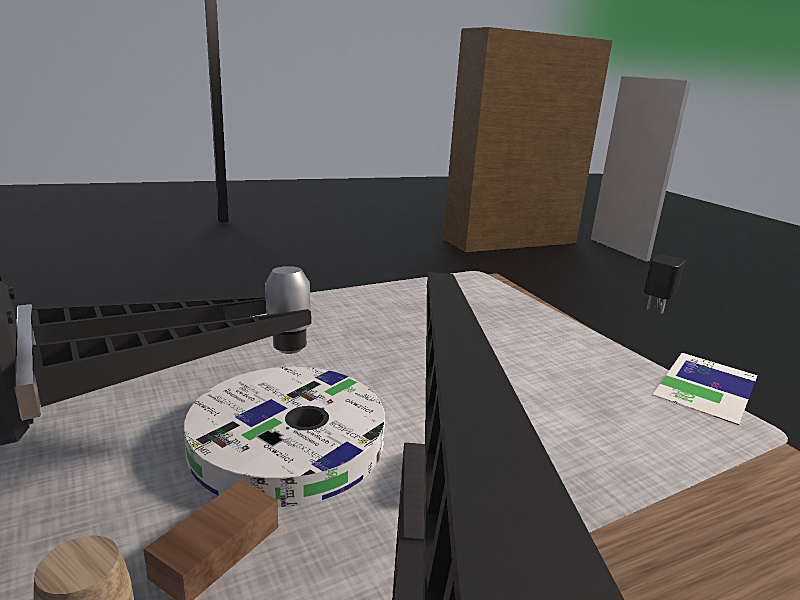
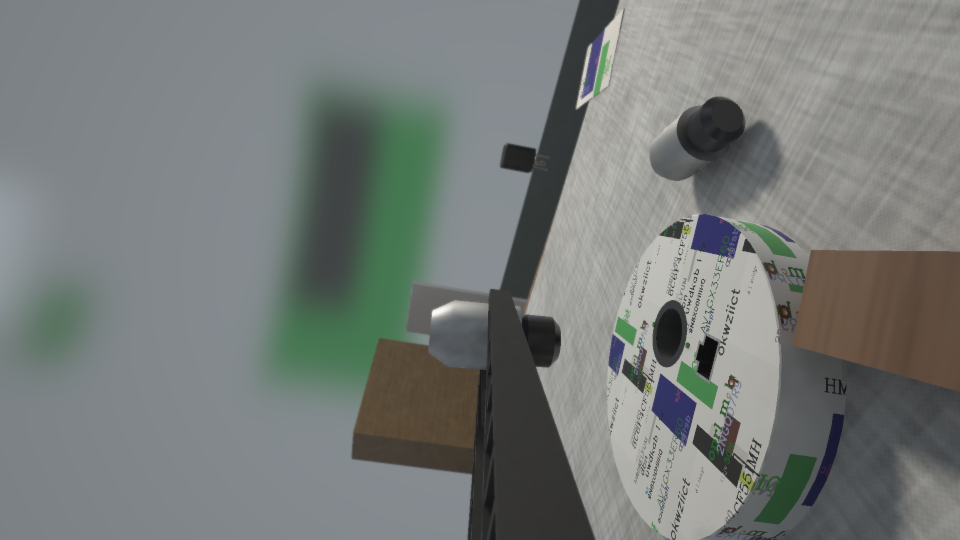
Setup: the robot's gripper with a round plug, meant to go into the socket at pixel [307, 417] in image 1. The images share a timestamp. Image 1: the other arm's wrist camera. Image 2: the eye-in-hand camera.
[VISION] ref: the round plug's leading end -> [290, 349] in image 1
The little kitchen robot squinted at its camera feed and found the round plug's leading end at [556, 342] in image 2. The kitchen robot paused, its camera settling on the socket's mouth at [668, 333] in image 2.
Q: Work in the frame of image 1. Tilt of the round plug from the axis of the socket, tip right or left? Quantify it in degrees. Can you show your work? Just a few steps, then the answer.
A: Tip at [290, 349]
30 mm back along its center line: [287, 294]
If it were straight, that would be at [289, 296]
The difference has a component of 1.6 px left
At about 2.01 px/mm, that's 1.6 / 2.01 = 0.8 mm
Its tail end leans asin(0.8 / 30) = 2° that way, so its tip points right
Final answer: 2° right
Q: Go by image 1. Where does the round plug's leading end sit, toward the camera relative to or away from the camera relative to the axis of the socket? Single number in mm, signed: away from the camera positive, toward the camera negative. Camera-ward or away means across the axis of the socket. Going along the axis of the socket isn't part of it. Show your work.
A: Image 1: tip at [290, 349], socket at [307, 417]
Image 2: tip at [556, 342], socket at [668, 333]
Let g be the gap along the axis, d the offset away from image 1's camera, and s the offset to the right in image 1
s ≈ -8.6 mm
In image 1 it looks 35.6 mm out along the axis: 0.83 g + 0.55 d + 0.01 s = 35.6
In image 2 it looks 9.2 mm across the axis (down is positive): 0.59 d - 0.81 s = 9.2
Solving: g = 40.5 mm, d = 3.8 mm
Final answer: 3.8
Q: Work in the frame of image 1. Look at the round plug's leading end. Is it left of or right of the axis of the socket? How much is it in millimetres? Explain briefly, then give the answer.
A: Tip at [290, 349], socket at [307, 417]
Gap along the axis ≈ 40.2 mm
Pushed straight in, it lands at [291, 414]
Its miss has a component of 15.9 px left
Scale that way ≈ 1.85 px/mm
Offset = 15.9 / 1.85 = 8.6 mm
Final answer: 8.6 mm left
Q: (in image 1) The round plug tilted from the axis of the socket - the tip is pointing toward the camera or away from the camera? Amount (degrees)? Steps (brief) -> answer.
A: Tip at [290, 349]
30 mm back along its center line: [287, 294]
If it were straight, that would be at [289, 296]
The difference has a component of 1.7 px away from the camera
At about 0.73 px/mm, that's 1.7 / 0.73 = 2.3 mm
Its tail end leans asin(2.3 / 30) = 4° that way, so its tip points toward the camera
Final answer: 4° toward
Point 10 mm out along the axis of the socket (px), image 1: [307, 402]
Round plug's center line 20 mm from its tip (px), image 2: [498, 337]
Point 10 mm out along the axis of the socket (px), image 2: [641, 329]
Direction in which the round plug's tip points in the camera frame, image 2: [0.99, 0.10, 0.05]
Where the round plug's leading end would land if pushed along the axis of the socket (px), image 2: [667, 360]
